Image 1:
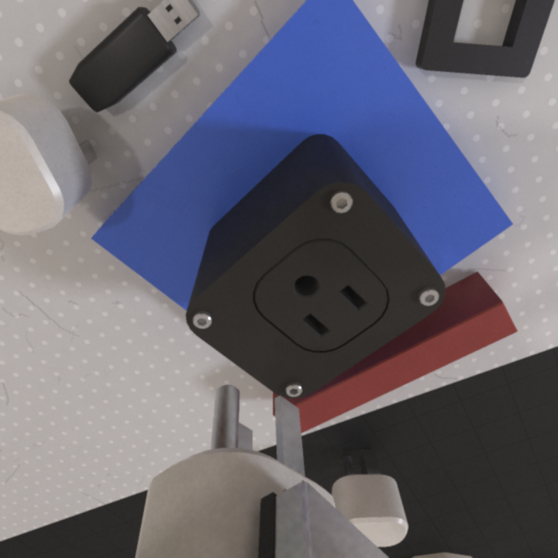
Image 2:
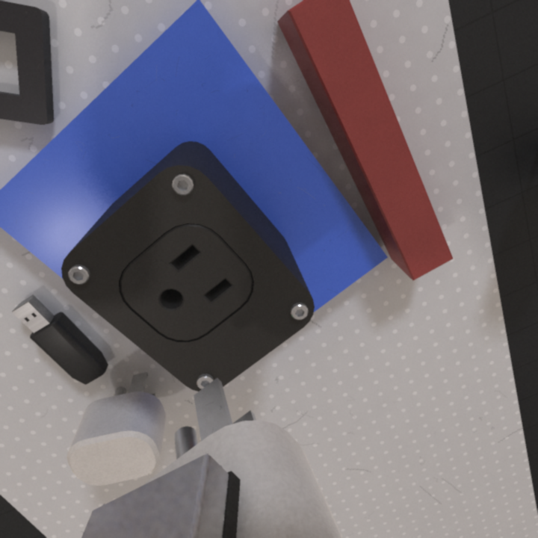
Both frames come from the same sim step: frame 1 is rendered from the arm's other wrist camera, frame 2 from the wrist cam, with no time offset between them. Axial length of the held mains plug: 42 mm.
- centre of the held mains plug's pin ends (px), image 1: [247, 403]
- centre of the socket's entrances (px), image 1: [321, 300]
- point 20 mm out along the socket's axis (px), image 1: [331, 352]
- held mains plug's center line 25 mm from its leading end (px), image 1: [245, 537]
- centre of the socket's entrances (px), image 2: [187, 286]
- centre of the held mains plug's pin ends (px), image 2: [206, 417]
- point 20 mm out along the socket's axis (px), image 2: [182, 326]
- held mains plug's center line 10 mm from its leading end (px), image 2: [212, 452]
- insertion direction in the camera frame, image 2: [-0.12, -0.40, 0.91]
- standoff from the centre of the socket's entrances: 28.7 mm
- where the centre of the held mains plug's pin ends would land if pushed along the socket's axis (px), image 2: [208, 343]
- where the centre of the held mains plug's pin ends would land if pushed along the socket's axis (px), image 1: [252, 319]

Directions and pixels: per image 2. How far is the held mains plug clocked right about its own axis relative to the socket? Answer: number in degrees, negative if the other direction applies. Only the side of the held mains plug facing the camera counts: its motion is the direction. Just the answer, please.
5.0

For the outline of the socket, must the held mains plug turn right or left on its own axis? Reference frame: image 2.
left

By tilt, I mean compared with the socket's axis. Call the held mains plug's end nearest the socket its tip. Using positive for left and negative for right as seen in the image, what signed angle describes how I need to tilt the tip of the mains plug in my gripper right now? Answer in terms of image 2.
-8.7°

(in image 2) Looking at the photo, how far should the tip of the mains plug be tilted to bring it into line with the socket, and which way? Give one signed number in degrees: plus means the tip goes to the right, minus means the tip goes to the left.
8.7°

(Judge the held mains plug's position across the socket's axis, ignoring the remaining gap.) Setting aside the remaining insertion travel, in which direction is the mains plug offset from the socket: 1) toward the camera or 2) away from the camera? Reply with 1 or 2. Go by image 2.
2

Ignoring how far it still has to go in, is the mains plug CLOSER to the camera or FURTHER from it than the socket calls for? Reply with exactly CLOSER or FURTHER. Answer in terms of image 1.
FURTHER

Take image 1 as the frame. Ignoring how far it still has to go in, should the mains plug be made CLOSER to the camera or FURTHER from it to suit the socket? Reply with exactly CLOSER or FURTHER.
CLOSER
